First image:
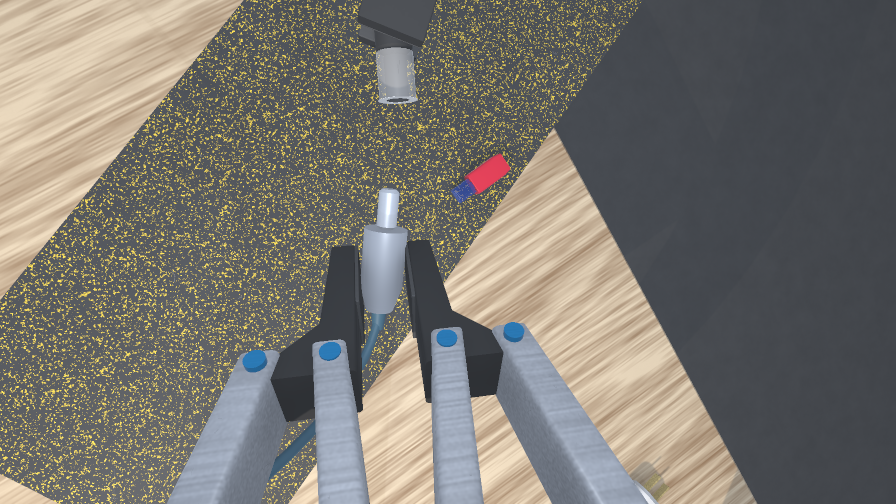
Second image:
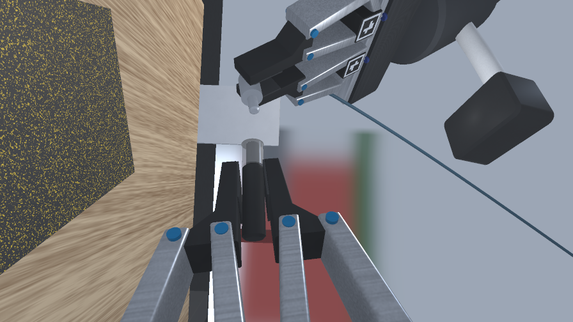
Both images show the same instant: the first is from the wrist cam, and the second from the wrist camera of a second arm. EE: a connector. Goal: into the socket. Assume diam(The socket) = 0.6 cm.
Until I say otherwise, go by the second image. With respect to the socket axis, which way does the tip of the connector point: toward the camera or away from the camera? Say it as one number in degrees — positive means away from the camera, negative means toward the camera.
-9.3

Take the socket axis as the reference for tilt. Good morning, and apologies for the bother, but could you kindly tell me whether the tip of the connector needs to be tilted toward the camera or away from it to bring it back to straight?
Away

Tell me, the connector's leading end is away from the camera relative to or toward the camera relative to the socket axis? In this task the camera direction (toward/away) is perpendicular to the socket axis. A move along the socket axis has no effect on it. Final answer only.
away

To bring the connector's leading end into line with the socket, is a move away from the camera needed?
no

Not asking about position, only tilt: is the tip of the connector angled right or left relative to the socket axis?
right

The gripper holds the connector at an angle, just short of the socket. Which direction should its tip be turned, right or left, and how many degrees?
Left, 6.5 degrees

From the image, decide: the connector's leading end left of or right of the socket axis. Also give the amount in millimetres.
right, 1.3 mm

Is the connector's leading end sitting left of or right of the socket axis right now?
right
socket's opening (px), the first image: [398, 100]
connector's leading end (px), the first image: [389, 189]
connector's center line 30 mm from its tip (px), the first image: [380, 293]
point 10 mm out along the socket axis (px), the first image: [400, 138]
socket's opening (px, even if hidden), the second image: [252, 144]
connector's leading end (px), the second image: [254, 111]
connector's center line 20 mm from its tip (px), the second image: [250, 87]
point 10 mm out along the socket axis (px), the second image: [252, 127]
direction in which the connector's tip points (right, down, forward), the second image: [0.20, 0.77, -0.60]
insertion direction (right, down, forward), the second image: [0.07, 0.87, -0.48]
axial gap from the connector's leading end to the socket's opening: 23.4 mm
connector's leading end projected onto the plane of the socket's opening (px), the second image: [255, 149]
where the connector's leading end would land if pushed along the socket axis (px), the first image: [382, 99]

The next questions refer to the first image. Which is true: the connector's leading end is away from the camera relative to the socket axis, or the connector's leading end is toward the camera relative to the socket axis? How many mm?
toward, 1.5 mm

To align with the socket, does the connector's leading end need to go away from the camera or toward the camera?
away
